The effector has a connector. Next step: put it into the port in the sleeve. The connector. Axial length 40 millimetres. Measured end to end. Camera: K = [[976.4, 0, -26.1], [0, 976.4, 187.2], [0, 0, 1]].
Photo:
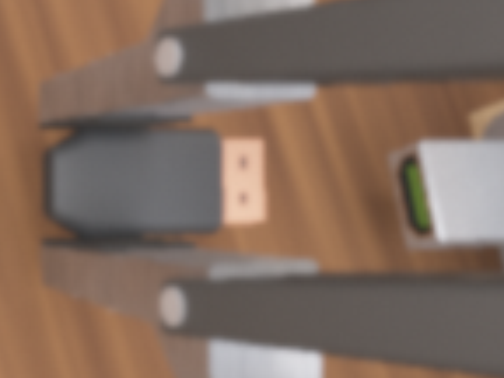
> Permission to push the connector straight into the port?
Not yet. Twist the connector 14 degrees counterclockwise, as seen from its tail end. Move the connector 3.5 mm down in the image and 2.4 mm toward the camera. Then guide it straight in.
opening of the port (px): (413, 196)
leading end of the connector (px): (256, 180)
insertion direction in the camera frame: [0.94, -0.02, 0.35]
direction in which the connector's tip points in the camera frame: [0.94, -0.02, 0.35]
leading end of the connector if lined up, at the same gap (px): (265, 200)
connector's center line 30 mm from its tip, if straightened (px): (102, 183)
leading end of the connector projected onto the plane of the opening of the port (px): (403, 177)
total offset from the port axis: 4.2 mm
